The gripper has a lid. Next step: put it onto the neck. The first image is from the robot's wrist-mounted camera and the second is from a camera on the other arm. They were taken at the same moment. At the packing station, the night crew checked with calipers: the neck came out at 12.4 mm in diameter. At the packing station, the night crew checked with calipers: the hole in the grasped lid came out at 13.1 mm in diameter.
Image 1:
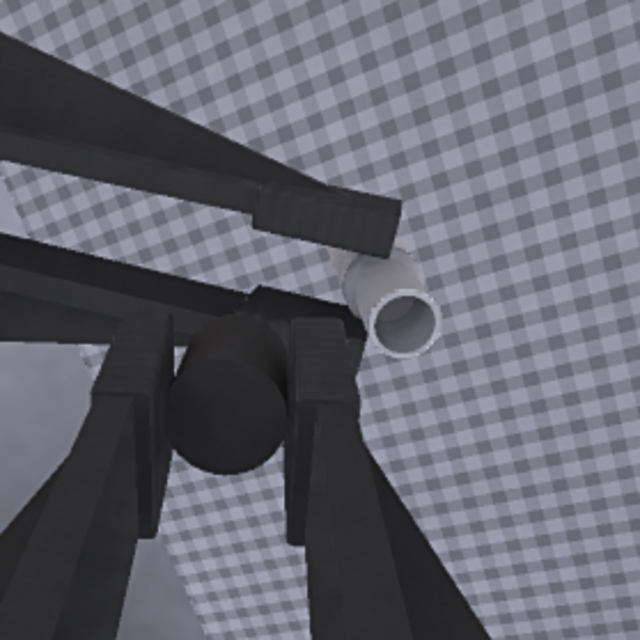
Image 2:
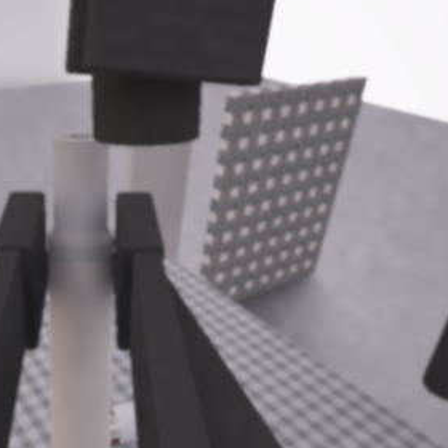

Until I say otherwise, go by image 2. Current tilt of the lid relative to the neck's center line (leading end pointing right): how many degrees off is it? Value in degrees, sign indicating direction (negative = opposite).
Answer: +2

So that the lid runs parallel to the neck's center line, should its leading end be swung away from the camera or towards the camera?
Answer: Towards

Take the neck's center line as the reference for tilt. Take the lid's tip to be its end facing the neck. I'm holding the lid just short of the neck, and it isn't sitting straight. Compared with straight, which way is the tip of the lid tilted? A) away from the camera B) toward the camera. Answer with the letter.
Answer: A

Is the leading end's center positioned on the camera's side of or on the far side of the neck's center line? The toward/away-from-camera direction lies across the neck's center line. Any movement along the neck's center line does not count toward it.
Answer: Camera's side

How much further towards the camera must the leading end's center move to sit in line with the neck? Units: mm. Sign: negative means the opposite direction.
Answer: -26.3
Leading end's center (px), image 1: (236, 364)
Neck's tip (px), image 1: (404, 324)
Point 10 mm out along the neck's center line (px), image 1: (415, 344)
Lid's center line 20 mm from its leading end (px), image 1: (226, 406)
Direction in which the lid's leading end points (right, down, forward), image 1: [0.11, -0.36, 0.92]
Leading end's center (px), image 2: (145, 138)
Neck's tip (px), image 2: (80, 136)
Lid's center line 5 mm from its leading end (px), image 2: (145, 107)
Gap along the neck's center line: 2.3 mm
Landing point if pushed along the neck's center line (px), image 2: (145, 151)
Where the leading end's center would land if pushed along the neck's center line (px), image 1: (236, 359)

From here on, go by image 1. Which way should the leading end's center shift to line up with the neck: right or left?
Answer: Right
